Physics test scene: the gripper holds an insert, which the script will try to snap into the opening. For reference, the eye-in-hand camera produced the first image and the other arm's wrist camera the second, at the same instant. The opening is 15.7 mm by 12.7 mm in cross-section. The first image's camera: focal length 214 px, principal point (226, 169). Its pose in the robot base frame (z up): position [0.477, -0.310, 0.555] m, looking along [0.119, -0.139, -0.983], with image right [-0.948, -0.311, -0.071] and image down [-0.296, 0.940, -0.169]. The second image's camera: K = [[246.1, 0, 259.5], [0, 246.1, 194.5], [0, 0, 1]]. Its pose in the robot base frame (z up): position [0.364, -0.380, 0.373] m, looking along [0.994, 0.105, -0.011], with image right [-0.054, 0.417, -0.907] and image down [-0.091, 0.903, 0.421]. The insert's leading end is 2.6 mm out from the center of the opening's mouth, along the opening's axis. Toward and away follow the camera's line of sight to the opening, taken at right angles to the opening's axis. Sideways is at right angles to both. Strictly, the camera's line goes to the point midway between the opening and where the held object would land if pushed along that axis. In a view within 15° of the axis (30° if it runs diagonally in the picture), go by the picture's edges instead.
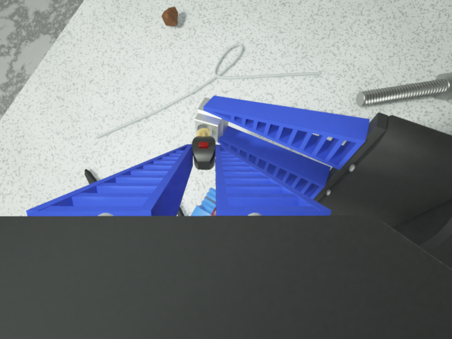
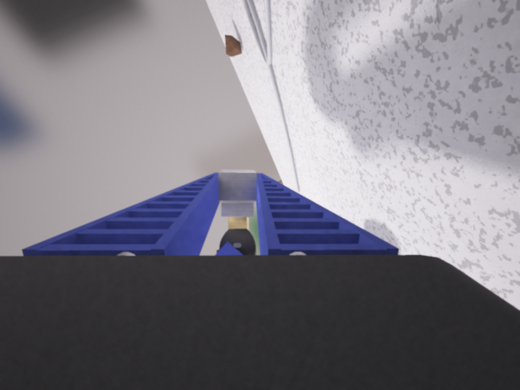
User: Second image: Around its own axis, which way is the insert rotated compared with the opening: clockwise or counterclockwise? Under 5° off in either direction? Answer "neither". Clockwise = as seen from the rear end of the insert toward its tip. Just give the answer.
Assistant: neither
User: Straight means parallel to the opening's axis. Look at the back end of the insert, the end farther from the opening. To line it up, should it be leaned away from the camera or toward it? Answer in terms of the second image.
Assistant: Away
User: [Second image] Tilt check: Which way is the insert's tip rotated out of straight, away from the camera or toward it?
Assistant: The tip is rotated 20° away from the camera.
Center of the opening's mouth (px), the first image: (206, 131)
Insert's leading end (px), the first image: (205, 133)
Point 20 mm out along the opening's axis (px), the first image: (196, 149)
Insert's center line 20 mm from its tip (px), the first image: (204, 153)
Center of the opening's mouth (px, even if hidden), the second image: (238, 214)
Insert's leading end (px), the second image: (238, 218)
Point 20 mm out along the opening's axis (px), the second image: (238, 244)
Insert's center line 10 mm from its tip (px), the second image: (238, 233)
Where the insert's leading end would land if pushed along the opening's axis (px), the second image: (238, 214)
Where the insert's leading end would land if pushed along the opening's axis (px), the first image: (206, 131)
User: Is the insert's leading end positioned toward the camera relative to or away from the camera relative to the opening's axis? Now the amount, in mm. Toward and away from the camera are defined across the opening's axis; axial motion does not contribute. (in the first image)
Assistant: 0.0 mm
